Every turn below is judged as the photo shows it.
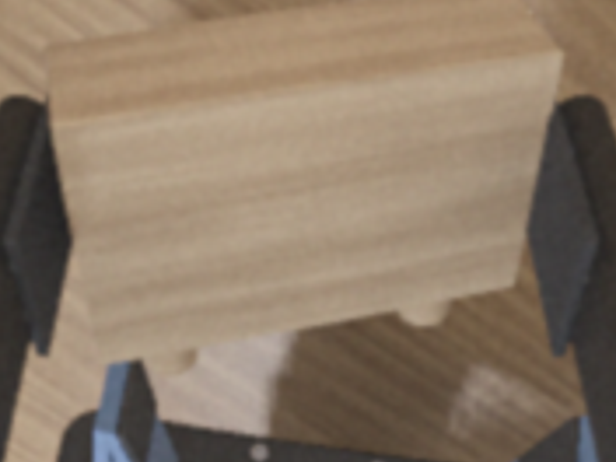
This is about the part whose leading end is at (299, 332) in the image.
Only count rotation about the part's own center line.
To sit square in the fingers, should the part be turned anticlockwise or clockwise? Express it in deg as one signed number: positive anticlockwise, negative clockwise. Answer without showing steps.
-14.4
